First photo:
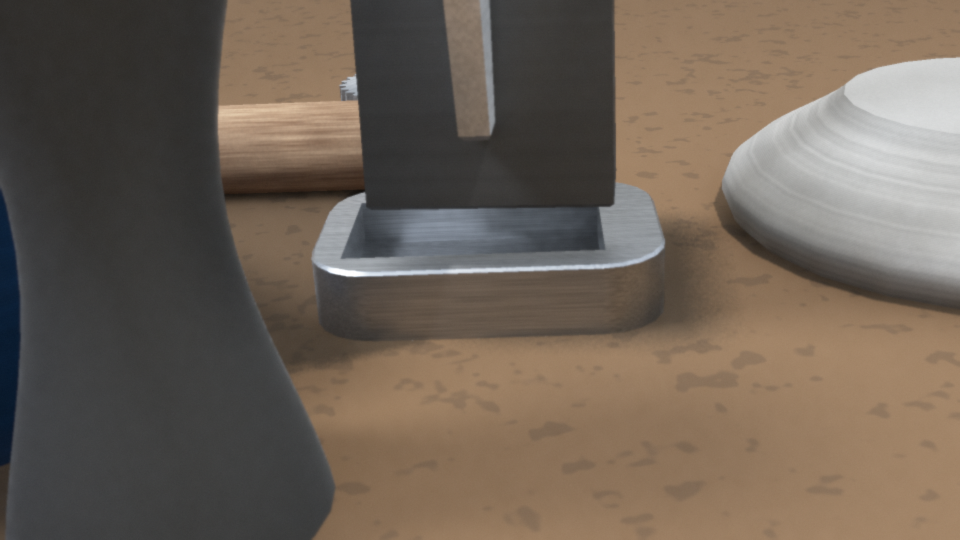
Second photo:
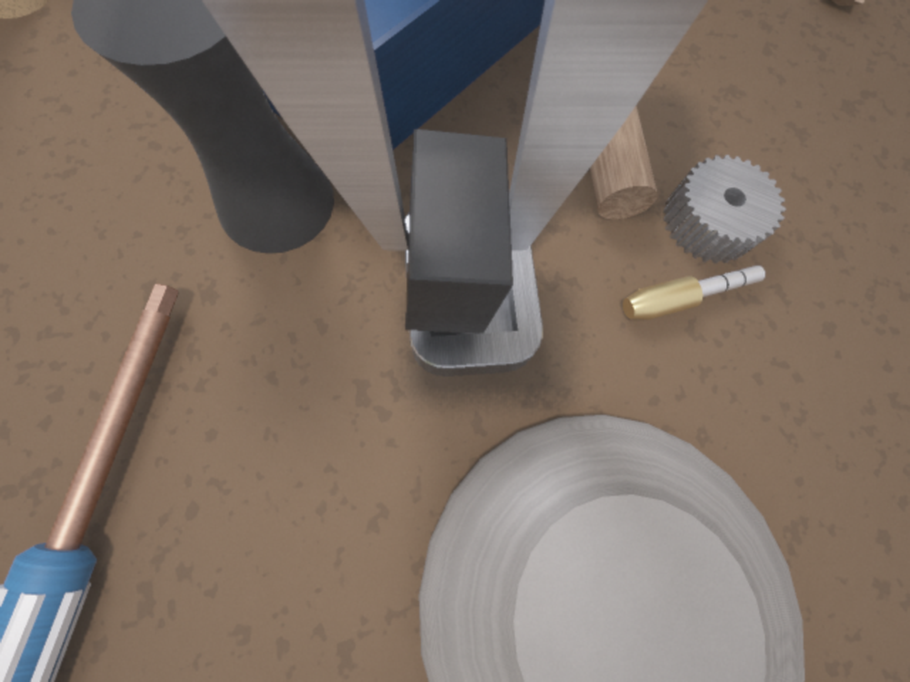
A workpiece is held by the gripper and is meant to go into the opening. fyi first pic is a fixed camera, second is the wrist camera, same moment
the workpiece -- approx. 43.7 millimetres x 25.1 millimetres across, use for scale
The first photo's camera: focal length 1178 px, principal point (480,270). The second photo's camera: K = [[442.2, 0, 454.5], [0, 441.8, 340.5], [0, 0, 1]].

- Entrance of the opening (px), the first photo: (475,224)
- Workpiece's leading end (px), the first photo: (496,192)
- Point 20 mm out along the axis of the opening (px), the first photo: (469,126)
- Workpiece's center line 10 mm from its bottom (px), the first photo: (494,138)
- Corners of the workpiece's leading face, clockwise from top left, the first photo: (396,178), (612,175), (610,207), (371,210)
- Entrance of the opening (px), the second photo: (468,269)
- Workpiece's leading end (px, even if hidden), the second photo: (444,270)
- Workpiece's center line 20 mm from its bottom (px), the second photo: (452,239)
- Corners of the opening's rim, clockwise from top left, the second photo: (422,212), (502,208), (518,331), (430,336)
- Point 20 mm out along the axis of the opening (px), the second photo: (472,241)
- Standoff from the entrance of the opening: 9.8 mm
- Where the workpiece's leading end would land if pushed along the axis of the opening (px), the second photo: (444,283)
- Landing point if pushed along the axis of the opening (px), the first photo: (499,241)
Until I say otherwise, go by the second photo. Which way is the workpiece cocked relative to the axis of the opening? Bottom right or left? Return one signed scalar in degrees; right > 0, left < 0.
-5
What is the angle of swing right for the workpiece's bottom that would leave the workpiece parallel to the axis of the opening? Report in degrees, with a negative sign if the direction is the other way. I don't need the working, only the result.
5
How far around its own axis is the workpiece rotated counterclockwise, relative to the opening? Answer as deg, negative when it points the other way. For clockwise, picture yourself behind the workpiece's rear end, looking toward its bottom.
-5
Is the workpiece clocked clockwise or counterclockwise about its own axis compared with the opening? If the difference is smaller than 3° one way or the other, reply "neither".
Clockwise
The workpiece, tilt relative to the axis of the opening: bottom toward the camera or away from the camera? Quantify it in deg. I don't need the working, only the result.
1° toward
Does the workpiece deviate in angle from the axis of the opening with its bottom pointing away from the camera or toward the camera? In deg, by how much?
1° toward
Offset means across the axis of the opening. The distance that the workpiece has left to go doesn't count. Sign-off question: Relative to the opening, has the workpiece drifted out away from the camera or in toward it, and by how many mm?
In toward the camera, 6.3 mm
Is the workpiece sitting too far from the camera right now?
No
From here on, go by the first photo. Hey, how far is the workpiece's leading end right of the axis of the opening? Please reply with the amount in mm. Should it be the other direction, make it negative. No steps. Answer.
4.3
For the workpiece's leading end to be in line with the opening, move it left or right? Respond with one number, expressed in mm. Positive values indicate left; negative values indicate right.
4.3
